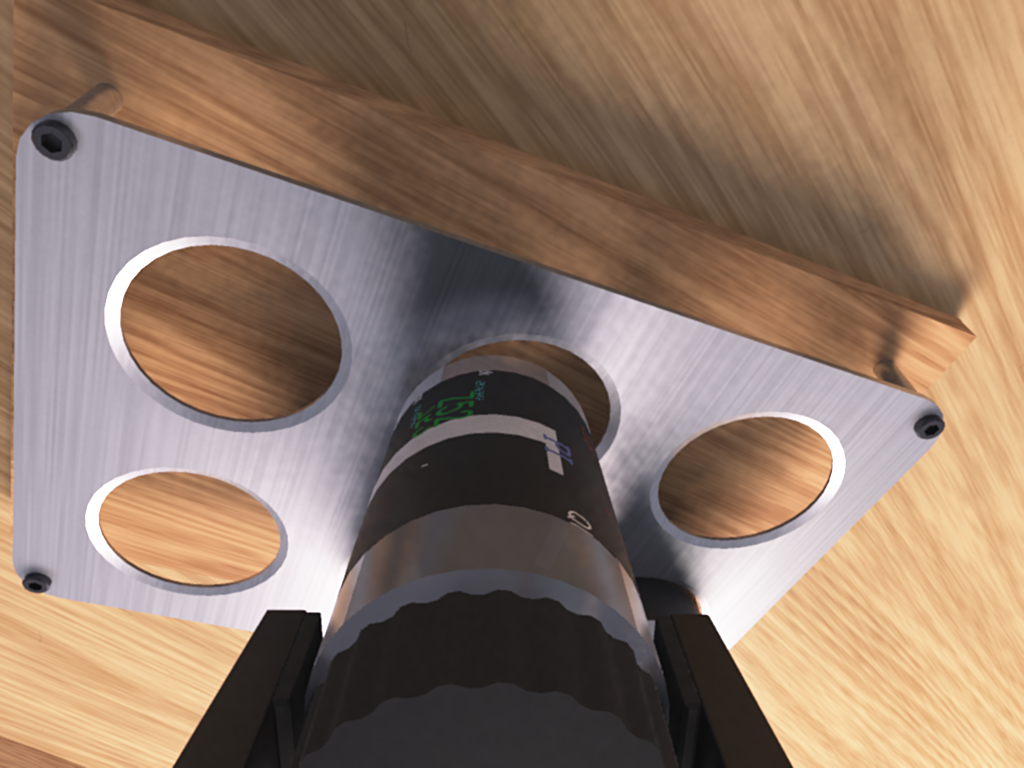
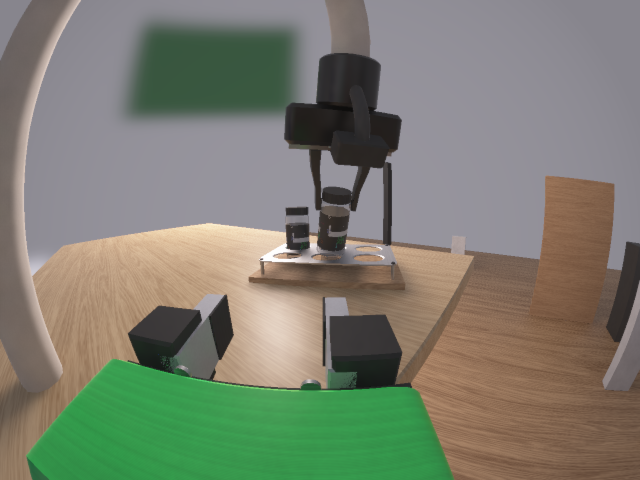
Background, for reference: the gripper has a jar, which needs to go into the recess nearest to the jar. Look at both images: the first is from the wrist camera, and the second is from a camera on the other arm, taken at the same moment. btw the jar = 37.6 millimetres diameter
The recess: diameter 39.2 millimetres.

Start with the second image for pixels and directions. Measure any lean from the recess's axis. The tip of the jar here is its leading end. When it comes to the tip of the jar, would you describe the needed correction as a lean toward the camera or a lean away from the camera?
Toward

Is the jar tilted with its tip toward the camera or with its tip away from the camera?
It's tilted 18° with its tip away from the camera.

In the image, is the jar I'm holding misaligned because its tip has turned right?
No

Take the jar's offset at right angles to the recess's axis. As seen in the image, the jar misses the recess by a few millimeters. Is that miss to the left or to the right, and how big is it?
To the right, 5.0 mm
